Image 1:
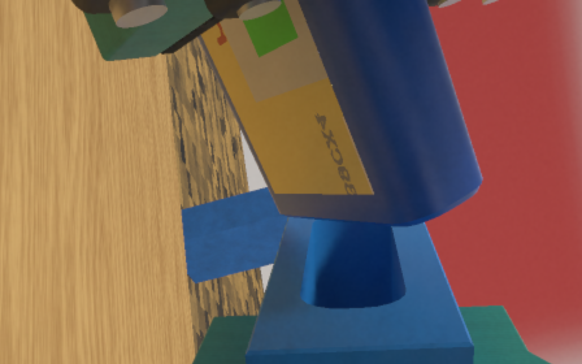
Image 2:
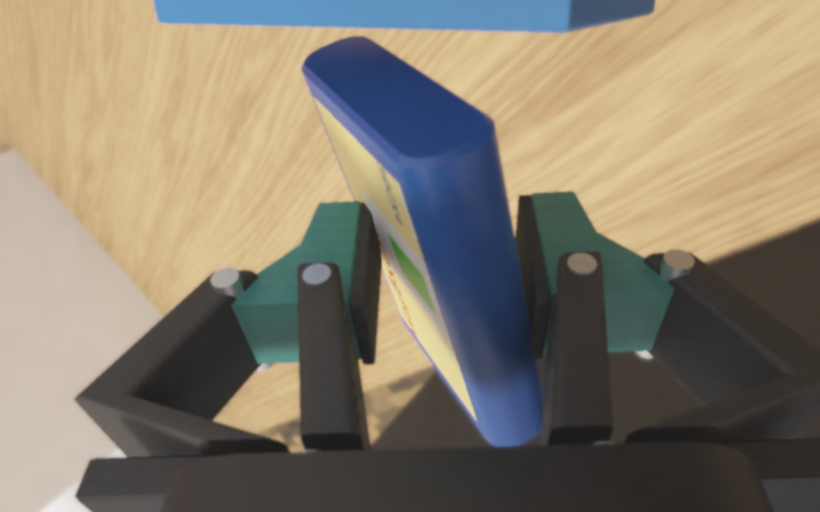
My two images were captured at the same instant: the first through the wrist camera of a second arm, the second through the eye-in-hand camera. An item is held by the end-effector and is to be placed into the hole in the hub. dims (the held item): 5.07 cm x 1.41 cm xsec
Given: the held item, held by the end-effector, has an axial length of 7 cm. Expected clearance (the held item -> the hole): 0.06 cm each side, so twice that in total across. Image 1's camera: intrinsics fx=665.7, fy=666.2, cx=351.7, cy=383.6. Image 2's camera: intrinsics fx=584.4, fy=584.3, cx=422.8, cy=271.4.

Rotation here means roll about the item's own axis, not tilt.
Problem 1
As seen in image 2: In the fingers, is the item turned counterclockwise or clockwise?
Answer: counterclockwise
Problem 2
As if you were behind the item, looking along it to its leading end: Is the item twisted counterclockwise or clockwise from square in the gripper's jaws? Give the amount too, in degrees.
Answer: clockwise, 27.5°
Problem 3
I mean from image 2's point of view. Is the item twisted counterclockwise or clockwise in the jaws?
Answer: counterclockwise
